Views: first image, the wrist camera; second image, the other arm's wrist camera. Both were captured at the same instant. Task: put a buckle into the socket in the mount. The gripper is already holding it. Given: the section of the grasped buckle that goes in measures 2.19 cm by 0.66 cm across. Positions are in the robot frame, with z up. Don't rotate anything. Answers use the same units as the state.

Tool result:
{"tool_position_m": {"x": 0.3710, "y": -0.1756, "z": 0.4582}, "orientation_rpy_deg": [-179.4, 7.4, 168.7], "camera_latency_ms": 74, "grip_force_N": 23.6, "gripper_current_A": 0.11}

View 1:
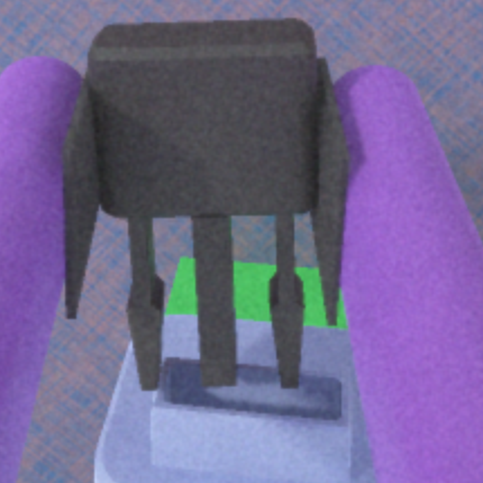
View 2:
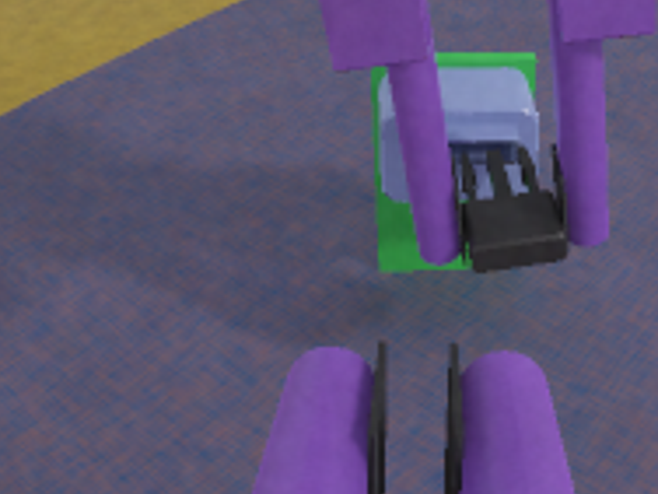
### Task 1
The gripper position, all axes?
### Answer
{"x": 0.3710, "y": -0.1756, "z": 0.4582}

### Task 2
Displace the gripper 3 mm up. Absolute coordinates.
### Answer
{"x": 0.3710, "y": -0.1756, "z": 0.4612}

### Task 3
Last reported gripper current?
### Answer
0.11 A
